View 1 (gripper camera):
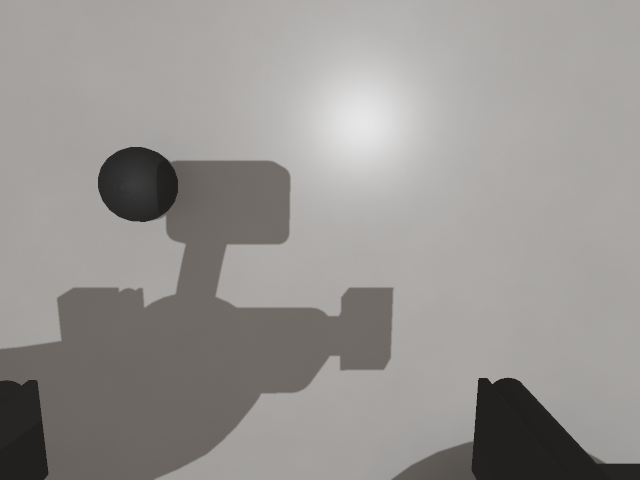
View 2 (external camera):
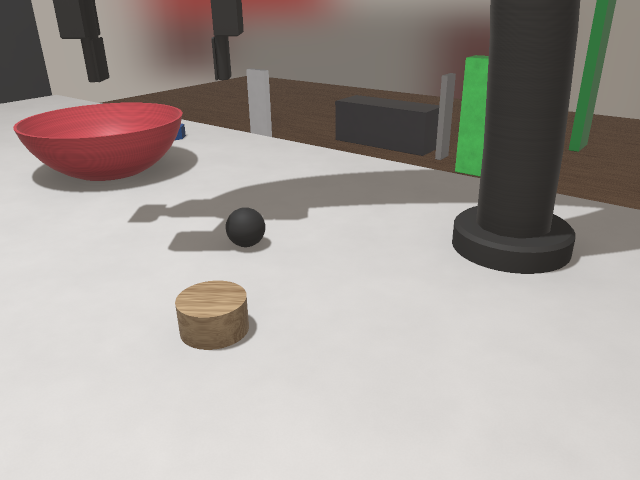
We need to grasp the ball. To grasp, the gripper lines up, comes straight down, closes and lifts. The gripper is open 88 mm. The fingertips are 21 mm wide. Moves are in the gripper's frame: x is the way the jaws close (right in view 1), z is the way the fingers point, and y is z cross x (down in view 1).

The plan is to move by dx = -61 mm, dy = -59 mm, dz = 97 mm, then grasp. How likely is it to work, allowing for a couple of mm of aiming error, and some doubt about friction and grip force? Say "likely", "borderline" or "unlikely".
unlikely

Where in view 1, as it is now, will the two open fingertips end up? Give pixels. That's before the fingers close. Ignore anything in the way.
(16, 142) and (242, 143)

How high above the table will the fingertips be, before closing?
28 mm

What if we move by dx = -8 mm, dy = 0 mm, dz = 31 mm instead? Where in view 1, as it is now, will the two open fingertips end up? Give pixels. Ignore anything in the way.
(82, 358) and (404, 357)
